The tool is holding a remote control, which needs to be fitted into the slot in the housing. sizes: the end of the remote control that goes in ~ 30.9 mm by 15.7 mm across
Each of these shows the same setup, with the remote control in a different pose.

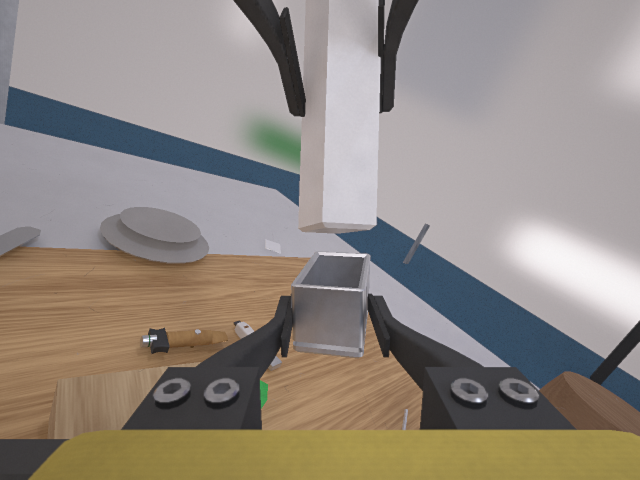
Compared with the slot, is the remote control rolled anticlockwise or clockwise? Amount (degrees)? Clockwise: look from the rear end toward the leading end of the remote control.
27 deg anticlockwise
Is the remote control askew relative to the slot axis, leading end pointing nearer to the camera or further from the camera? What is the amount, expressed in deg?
16 deg nearer
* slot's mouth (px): x=335, y=267
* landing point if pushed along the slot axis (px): x=331, y=275
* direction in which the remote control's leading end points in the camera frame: [-0.03, 1.00, -0.03]

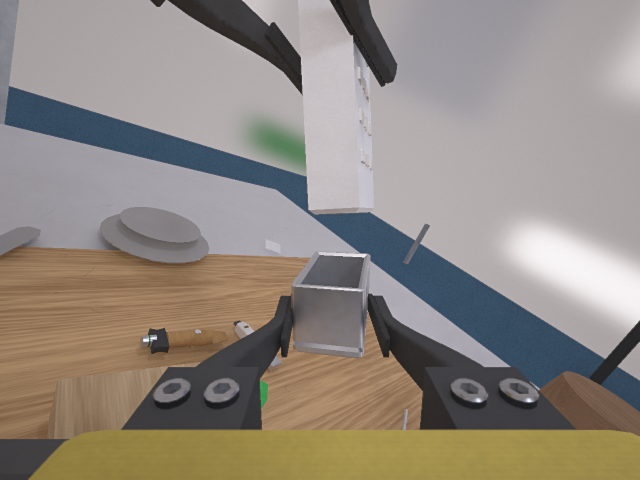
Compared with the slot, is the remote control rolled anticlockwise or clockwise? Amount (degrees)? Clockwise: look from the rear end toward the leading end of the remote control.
6 deg clockwise
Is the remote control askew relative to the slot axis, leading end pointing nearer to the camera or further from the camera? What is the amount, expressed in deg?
10 deg nearer
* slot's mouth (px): x=335, y=267
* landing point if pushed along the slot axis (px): x=344, y=266
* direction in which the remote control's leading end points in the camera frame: [0.05, 1.00, 0.07]

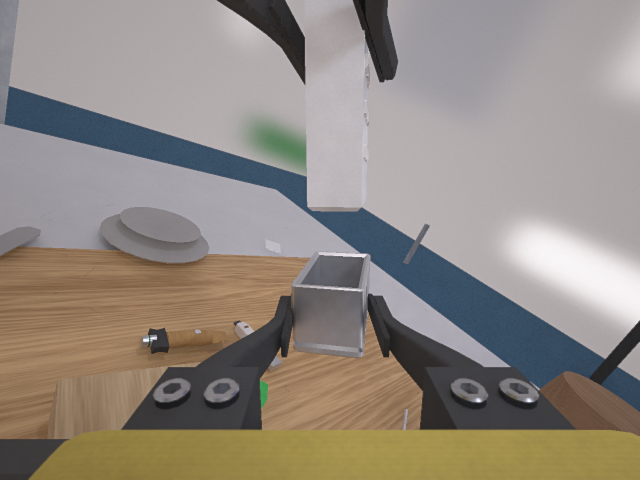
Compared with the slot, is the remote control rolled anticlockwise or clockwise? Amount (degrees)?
0 deg
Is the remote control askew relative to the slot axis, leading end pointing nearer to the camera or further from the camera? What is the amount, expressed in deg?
3 deg nearer
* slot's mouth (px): x=335, y=267
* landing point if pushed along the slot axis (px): x=339, y=268
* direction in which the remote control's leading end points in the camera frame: [0.01, 0.98, 0.19]
